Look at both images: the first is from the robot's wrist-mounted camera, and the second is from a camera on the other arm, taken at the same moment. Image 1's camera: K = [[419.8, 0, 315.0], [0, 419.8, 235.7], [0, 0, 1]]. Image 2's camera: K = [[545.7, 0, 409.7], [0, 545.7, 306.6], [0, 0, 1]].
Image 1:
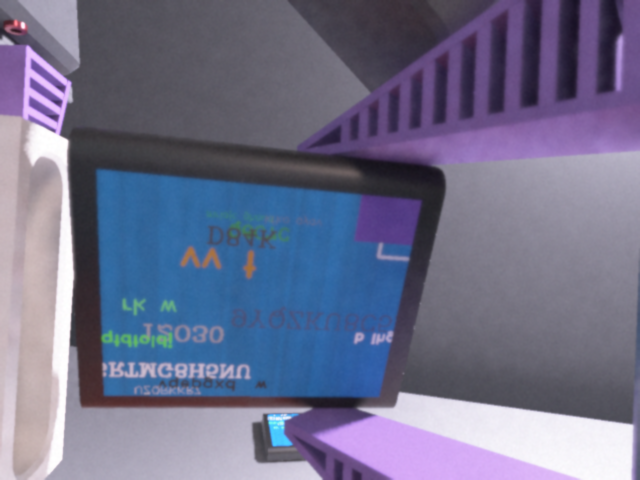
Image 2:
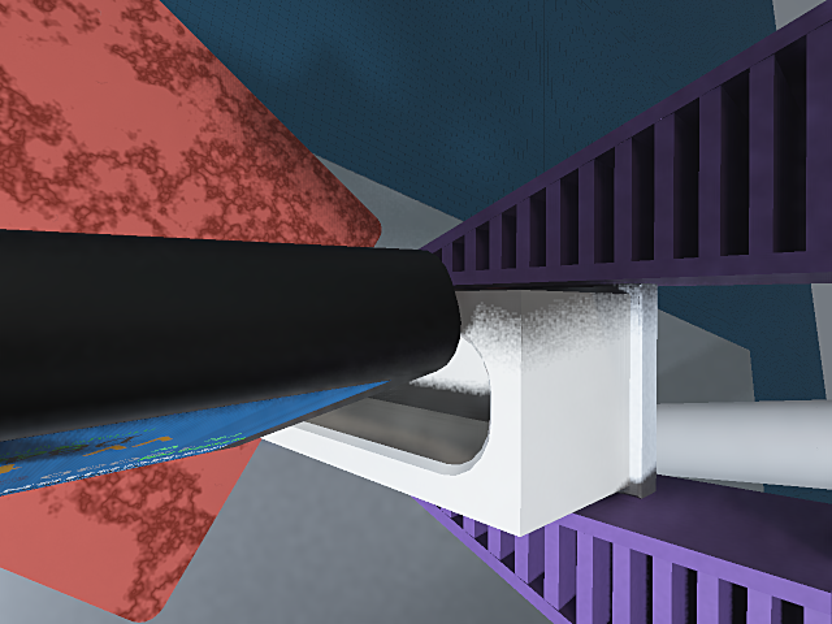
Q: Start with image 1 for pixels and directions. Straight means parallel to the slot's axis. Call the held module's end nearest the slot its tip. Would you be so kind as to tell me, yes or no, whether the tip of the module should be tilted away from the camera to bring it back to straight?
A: Yes

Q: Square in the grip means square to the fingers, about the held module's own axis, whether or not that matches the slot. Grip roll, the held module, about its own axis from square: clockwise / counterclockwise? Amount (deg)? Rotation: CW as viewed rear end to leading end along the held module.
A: Counterclockwise, 19 deg

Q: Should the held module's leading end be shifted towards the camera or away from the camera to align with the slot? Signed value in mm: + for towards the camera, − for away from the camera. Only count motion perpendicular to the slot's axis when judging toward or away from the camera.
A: -3.4

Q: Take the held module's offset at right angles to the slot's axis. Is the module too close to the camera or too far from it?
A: Too close

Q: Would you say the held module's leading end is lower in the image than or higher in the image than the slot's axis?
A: Higher

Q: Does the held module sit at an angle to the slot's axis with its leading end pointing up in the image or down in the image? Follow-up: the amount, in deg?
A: Up, 1 deg

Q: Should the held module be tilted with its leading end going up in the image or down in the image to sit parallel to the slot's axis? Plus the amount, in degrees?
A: Down, 1 deg

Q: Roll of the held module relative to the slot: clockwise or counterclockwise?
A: Counterclockwise
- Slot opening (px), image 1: x=44, y=312
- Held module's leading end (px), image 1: x=85, y=277
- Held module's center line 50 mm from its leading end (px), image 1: x=318, y=290
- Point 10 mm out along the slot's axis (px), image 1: x=94, y=313
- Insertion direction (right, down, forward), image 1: [-0.99, -0.05, -0.15]
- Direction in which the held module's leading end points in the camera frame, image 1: [-0.98, -0.07, -0.18]
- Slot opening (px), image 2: x=322, y=378
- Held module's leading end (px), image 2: x=302, y=372
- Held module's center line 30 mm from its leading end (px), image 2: x=38, y=405
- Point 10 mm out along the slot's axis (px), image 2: x=264, y=383
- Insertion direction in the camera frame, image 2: [0.74, 0.00, 0.68]
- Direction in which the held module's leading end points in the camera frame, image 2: [0.75, -0.03, 0.66]
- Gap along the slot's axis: 8.5 mm
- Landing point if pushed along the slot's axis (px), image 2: x=352, y=367
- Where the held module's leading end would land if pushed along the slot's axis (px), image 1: x=41, y=276

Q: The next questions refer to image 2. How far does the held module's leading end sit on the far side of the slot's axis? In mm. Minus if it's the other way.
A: -8.1

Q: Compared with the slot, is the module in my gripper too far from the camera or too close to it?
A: It's too close to the camera.
